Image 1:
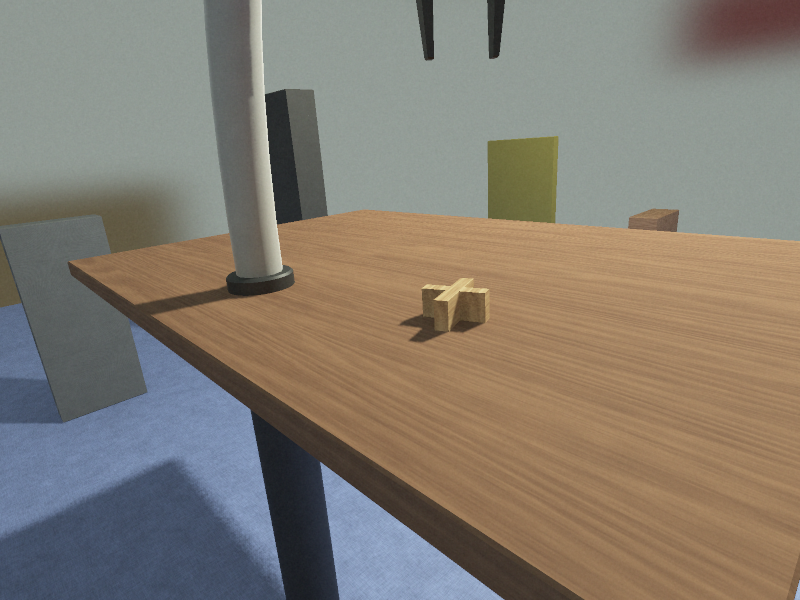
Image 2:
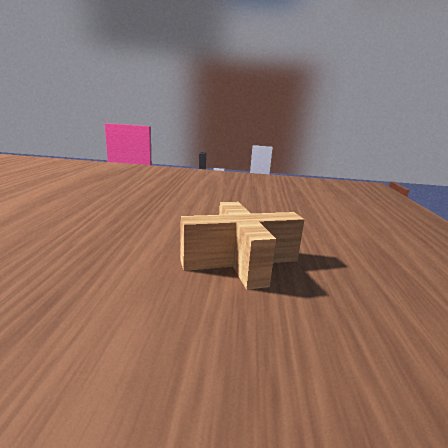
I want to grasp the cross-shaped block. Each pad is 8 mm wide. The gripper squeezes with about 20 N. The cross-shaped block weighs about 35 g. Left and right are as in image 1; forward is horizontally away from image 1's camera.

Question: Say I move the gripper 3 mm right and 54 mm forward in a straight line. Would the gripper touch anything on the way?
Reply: No.
